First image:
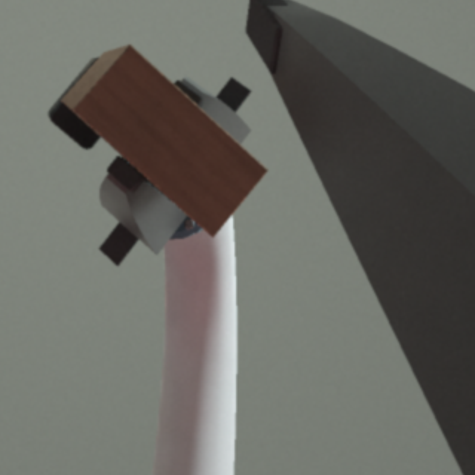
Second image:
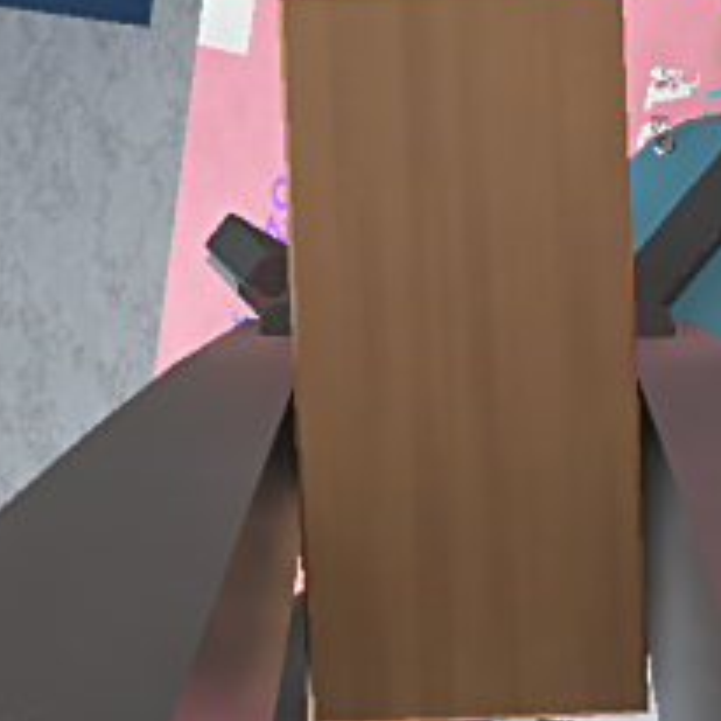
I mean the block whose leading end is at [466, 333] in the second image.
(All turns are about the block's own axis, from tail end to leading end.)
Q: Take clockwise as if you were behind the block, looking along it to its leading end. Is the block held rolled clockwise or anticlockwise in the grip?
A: Anticlockwise

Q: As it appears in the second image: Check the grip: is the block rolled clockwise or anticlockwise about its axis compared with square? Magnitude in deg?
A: Anticlockwise, 3°
